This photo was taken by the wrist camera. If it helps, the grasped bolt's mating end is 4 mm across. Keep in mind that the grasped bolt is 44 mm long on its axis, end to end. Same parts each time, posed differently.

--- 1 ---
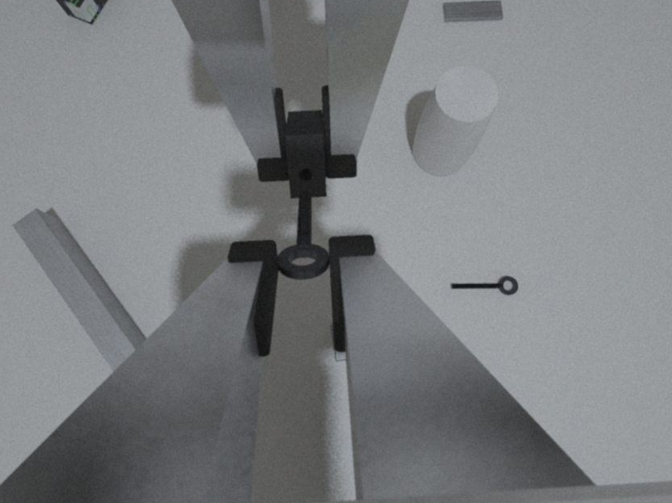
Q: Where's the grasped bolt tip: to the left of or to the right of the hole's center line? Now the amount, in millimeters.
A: 0.0 mm
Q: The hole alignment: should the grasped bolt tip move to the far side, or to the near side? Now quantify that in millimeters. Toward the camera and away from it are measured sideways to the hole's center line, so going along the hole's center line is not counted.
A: 0.0 mm
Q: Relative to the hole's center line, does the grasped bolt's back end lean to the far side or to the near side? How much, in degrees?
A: 0 degrees
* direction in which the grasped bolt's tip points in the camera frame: [-0.04, -0.53, 0.85]

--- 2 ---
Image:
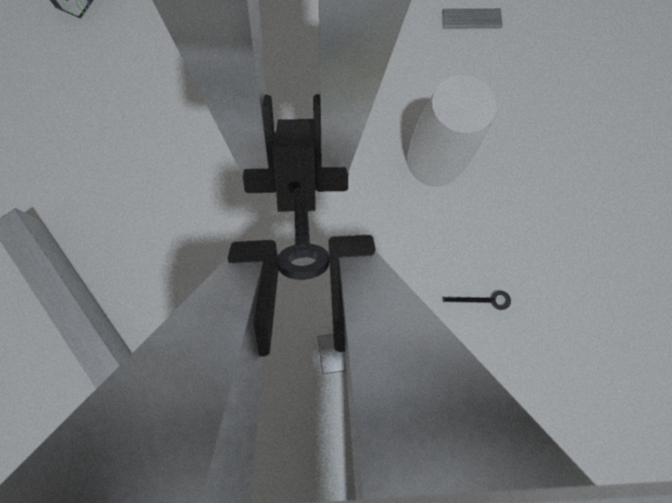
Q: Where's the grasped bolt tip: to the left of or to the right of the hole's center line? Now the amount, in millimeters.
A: 2.0 mm right
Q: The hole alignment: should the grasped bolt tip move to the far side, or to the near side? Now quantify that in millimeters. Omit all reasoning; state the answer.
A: 0.3 mm to the far side
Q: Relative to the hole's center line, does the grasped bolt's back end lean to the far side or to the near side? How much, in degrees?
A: 0 degrees
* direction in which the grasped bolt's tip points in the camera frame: [-0.08, -0.53, 0.84]

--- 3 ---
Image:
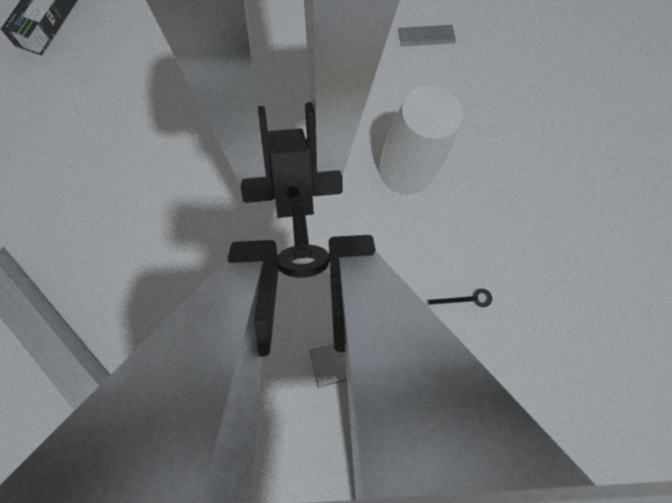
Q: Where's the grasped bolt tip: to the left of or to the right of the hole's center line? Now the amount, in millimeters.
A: 1.0 mm right
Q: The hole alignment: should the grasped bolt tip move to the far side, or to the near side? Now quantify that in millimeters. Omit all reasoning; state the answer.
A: 0.4 mm to the far side
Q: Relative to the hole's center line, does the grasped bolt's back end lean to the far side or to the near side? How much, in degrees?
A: 1 degree to the near side
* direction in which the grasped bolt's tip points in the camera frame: [-0.11, -0.46, 0.88]

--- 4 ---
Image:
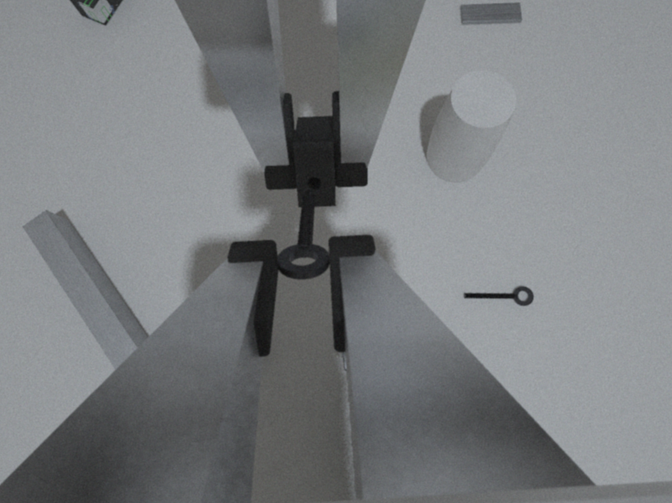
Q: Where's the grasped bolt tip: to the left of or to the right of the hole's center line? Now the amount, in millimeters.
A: 1.4 mm left
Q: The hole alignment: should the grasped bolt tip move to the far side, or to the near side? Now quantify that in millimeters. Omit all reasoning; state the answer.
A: 0.2 mm to the near side
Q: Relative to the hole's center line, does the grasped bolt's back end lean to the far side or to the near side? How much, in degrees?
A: 0 degrees
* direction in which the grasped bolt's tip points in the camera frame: [-0.01, -0.52, 0.85]

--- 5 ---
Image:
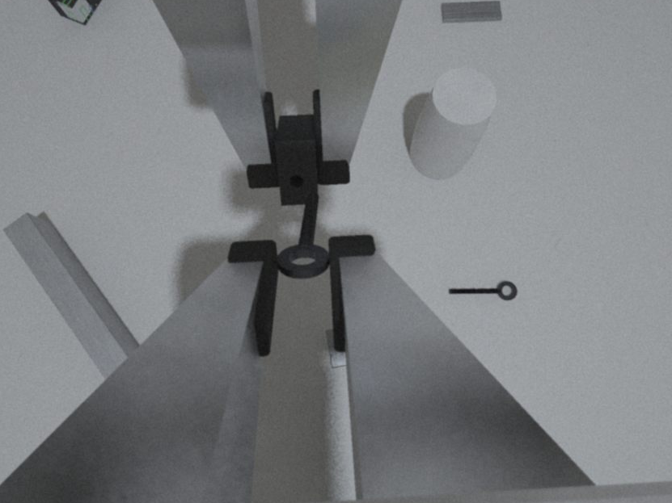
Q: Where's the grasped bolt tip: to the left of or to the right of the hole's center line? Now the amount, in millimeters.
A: 5.2 mm right
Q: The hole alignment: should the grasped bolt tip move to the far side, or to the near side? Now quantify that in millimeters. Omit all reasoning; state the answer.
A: 0.9 mm to the near side
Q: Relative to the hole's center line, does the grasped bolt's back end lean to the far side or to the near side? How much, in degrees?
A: 1 degree to the near side
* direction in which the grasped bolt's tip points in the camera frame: [0.02, -0.50, 0.87]

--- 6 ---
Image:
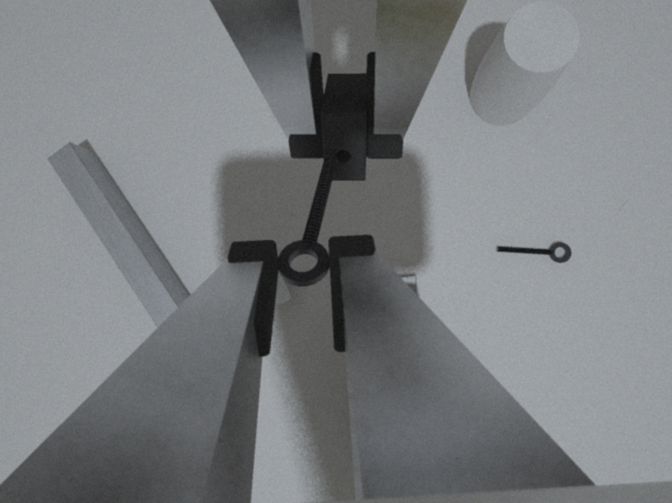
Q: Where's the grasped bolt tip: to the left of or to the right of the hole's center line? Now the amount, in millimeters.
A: 3.4 mm left
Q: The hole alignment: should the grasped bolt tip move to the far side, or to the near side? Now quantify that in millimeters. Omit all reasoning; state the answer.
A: 0.7 mm to the near side
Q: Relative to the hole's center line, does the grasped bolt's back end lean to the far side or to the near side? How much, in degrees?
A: 11 degrees to the far side
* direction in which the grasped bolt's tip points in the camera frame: [0.17, -0.78, 0.59]

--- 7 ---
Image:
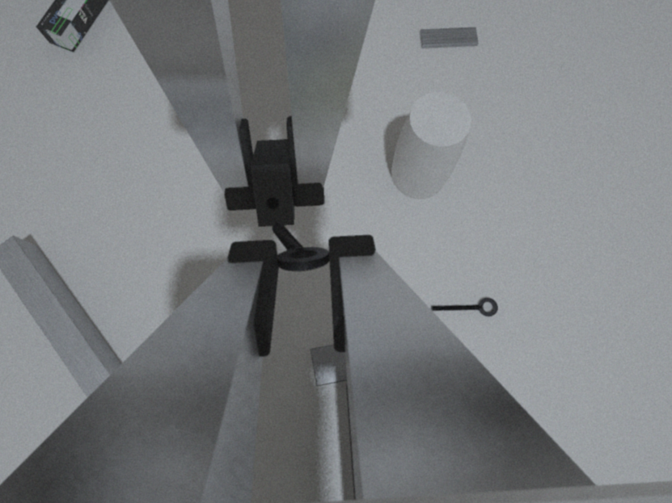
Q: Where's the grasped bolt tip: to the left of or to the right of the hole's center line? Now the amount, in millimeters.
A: 2.5 mm right
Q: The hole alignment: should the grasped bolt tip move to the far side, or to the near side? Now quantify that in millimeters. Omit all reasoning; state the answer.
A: 1.8 mm to the near side
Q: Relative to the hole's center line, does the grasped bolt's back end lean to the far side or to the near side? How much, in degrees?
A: 17 degrees to the near side
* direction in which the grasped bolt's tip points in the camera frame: [-0.28, -0.23, 0.93]

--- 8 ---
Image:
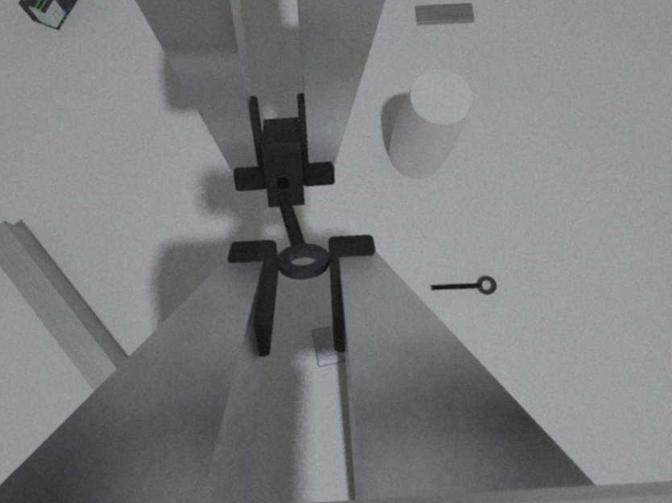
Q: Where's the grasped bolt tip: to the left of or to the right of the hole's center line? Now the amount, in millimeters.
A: 0.3 mm left
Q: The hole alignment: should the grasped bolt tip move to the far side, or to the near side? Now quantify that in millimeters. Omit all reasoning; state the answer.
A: 1.5 mm to the far side
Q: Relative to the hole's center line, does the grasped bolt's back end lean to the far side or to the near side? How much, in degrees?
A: 1 degree to the near side
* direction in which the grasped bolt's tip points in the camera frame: [-0.23, -0.51, 0.83]
